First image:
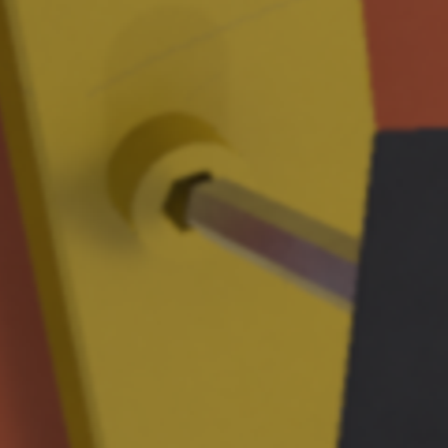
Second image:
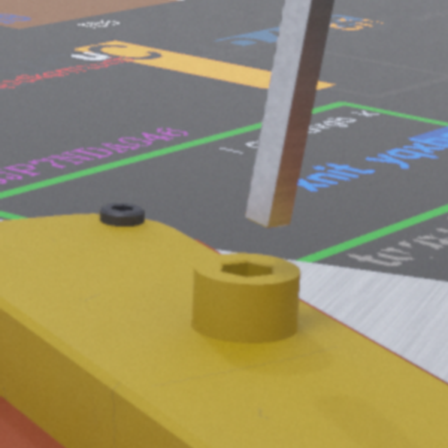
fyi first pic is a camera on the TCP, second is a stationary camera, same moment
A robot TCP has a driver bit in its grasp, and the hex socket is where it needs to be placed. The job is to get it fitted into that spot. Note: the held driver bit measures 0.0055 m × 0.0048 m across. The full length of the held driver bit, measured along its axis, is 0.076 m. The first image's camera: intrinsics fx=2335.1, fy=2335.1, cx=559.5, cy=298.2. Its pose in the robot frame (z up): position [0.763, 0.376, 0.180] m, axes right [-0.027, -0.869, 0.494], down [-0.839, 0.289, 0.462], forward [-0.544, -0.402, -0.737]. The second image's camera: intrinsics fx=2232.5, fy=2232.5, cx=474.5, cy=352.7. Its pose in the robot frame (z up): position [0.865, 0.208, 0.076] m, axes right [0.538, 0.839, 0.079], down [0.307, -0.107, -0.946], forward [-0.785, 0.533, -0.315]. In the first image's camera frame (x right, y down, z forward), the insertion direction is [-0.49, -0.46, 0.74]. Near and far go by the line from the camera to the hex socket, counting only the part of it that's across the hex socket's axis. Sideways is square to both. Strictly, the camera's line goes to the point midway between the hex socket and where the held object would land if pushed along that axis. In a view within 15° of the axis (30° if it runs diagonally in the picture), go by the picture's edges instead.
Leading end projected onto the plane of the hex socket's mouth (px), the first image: (184, 174)

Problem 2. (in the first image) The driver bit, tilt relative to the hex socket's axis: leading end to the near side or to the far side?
Far side
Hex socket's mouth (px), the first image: (194, 202)
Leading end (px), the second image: (267, 216)
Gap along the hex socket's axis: 7 mm
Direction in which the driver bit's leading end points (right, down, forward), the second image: [-0.21, 0.82, 0.53]
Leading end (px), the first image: (213, 207)

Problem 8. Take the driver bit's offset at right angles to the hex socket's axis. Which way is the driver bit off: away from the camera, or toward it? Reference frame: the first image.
toward

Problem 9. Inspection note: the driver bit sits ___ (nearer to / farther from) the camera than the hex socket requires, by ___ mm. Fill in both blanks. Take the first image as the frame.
Nearer to, 3 mm
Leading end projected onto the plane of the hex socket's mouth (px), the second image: (264, 275)
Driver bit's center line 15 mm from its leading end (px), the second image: (291, 93)
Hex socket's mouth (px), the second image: (247, 268)
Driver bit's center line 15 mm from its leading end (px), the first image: (278, 239)

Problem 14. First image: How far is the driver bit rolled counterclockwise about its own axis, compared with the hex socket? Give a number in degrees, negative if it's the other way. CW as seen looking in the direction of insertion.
0
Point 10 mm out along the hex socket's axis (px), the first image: (238, 252)
